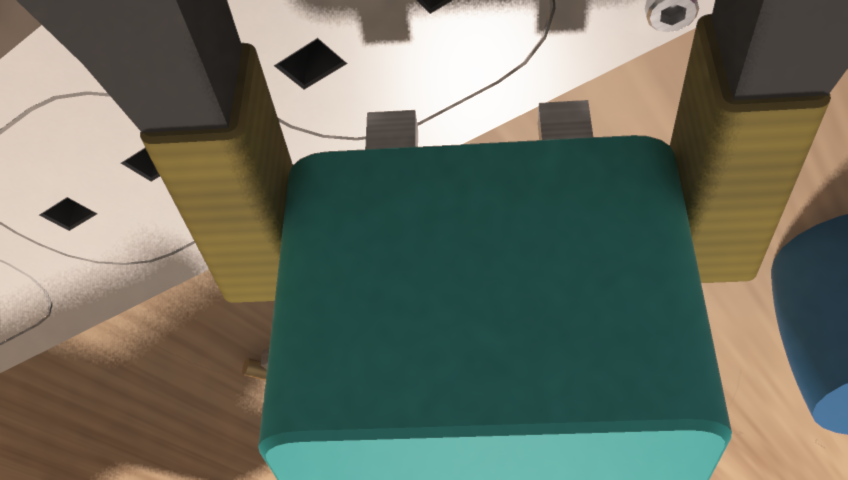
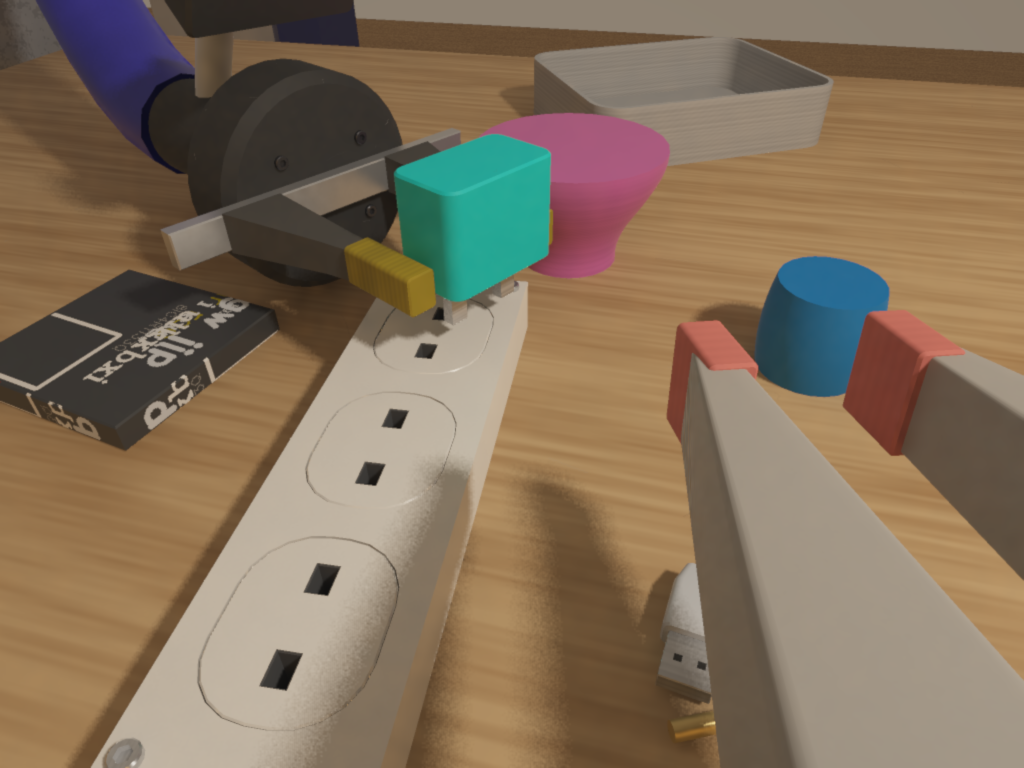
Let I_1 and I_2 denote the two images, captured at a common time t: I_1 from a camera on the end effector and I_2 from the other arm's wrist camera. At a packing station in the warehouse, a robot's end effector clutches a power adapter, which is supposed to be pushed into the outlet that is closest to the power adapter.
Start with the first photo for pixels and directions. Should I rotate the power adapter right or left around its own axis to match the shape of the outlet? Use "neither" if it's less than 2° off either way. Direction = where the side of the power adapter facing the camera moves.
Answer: Left
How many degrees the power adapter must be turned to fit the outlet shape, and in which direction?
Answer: 33.2° counterclockwise
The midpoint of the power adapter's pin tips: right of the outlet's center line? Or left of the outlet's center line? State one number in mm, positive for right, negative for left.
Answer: 13.4
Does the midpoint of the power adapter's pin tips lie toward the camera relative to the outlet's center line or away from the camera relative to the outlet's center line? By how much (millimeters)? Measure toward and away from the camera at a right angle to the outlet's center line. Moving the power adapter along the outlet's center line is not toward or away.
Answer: 8.1 mm away
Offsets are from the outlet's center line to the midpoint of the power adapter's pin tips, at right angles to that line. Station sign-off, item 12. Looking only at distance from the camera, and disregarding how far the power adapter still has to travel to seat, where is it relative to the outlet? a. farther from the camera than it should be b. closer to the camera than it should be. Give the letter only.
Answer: a
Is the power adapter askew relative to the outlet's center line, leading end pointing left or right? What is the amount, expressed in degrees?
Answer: 0.0°
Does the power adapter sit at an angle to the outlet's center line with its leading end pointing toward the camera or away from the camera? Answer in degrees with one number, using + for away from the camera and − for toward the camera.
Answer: 0.0
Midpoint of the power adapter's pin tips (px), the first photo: [477, 114]
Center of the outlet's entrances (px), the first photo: [372, 26]
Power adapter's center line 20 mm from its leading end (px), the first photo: [482, 240]
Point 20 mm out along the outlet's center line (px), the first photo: [367, 145]
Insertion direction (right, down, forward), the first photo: [0.00, -0.82, 0.57]
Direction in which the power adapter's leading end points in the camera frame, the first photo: [0.00, -0.82, 0.57]
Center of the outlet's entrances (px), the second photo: [434, 331]
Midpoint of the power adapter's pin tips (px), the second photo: [480, 306]
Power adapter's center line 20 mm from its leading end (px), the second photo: [478, 252]
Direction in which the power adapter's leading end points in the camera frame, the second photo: [0.01, 0.78, 0.62]
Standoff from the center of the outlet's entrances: 7.7 mm
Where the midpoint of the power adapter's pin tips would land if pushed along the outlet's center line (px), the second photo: [481, 326]
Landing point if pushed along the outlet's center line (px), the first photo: [475, 71]
